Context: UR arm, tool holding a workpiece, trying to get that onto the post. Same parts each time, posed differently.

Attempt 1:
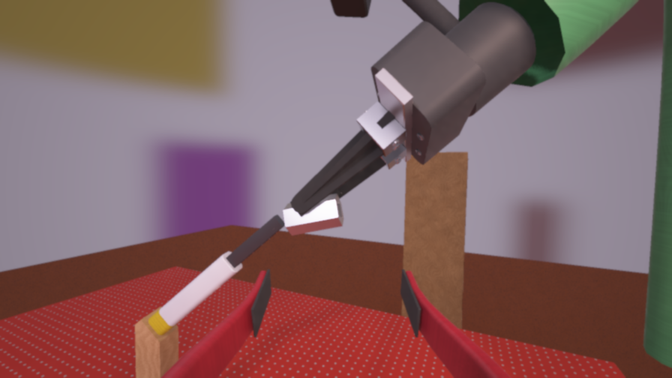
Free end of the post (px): (280, 220)

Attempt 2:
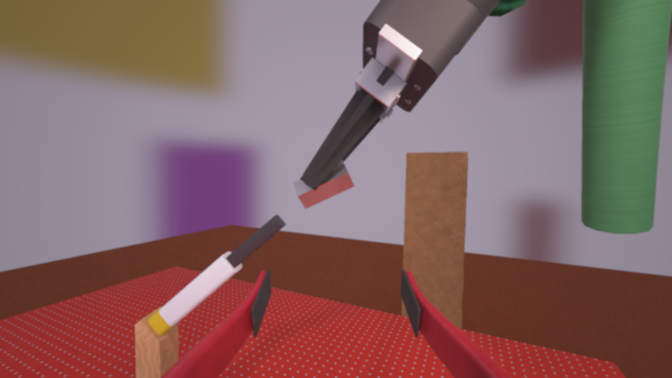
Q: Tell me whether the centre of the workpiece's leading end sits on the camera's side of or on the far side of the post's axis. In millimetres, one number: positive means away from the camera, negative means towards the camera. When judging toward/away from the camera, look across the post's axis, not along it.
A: 1
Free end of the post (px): (280, 220)

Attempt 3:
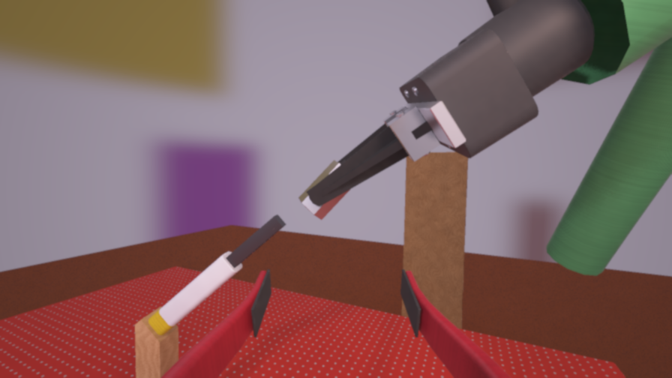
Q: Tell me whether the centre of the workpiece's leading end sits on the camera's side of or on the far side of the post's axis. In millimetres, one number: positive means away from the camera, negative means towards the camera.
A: 0
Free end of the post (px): (280, 220)

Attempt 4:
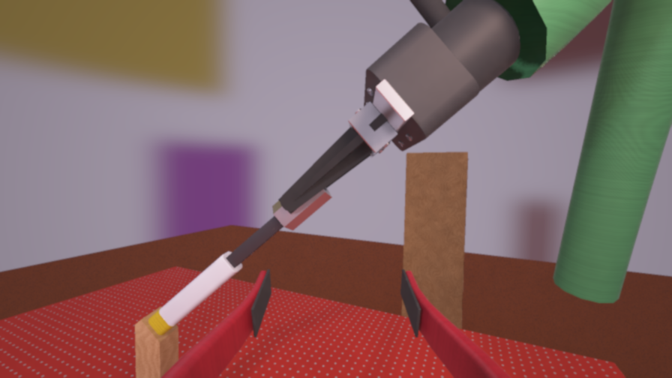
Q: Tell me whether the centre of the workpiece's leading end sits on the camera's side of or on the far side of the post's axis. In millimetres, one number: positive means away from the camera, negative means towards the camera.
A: 0
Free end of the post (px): (280, 220)

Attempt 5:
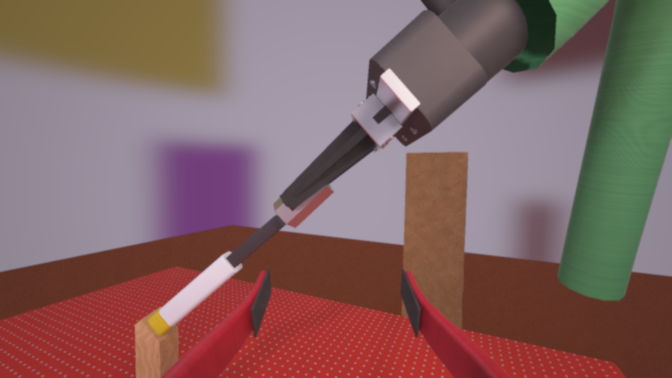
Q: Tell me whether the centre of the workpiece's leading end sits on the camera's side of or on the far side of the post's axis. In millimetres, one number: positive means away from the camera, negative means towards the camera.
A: -5
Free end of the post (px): (280, 220)
